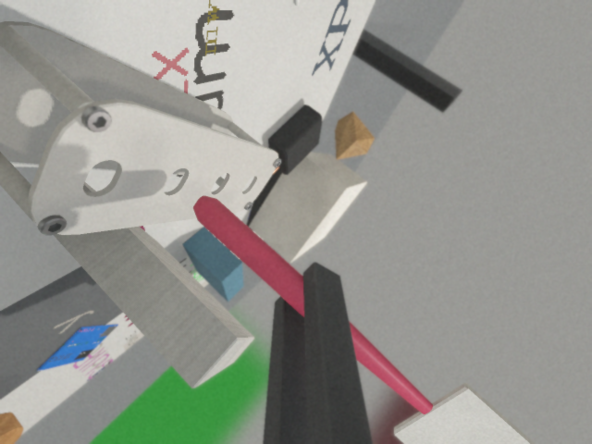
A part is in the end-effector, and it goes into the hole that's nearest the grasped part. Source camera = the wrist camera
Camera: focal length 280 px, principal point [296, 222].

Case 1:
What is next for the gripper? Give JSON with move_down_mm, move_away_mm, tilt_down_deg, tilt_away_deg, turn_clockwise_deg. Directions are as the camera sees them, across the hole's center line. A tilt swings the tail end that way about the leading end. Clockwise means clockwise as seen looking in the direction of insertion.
{"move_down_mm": 0.1, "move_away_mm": -0.7, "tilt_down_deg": 0, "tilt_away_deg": -8, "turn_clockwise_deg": 3}

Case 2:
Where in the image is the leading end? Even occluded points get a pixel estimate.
[199, 202]

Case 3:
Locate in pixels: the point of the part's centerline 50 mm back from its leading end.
[310, 302]

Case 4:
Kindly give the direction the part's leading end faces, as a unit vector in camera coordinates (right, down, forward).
[-0.75, -0.66, 0.06]

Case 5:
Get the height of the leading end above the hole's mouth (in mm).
10.9 mm

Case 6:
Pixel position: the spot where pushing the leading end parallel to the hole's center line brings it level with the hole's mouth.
[177, 182]
